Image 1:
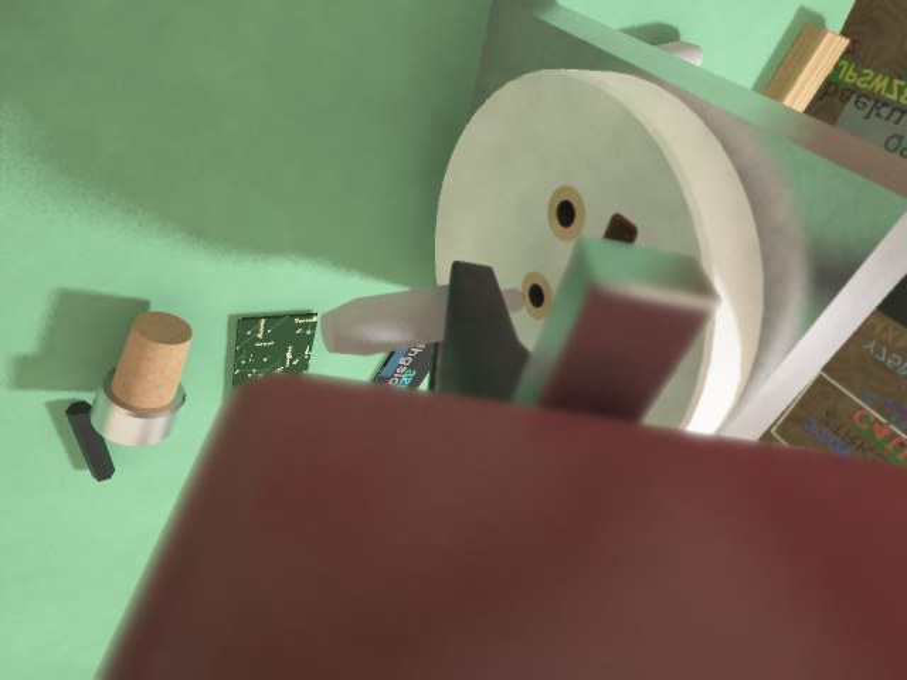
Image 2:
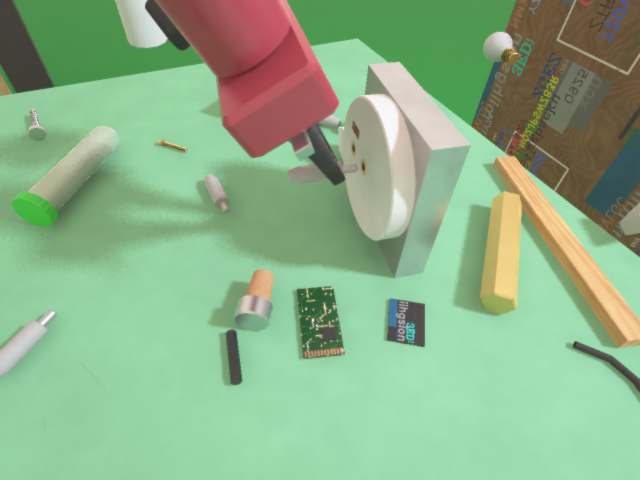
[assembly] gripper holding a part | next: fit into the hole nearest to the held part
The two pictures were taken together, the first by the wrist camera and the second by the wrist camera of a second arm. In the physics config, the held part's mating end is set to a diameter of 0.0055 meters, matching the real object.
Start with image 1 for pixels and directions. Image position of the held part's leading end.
(519, 299)

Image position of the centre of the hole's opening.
(536, 295)

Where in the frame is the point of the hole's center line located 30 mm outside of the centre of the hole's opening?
(424, 318)

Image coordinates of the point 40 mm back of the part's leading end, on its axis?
(357, 327)

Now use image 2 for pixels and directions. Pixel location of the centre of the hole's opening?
(363, 166)

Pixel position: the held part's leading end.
(356, 167)

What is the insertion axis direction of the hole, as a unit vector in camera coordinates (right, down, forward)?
[0.96, -0.16, 0.21]

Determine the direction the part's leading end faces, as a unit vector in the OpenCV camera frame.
[0.97, -0.15, 0.19]

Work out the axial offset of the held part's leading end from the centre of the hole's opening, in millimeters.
5.0 mm

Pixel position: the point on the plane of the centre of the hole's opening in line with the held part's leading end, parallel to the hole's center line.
(363, 167)

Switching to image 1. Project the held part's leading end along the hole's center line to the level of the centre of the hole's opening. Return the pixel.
(536, 295)

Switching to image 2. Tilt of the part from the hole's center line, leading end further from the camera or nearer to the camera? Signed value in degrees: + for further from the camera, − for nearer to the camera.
-1

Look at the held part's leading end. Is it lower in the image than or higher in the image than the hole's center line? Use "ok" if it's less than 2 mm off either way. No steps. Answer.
ok

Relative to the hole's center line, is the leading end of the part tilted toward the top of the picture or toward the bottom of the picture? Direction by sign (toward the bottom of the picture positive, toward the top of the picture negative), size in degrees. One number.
1
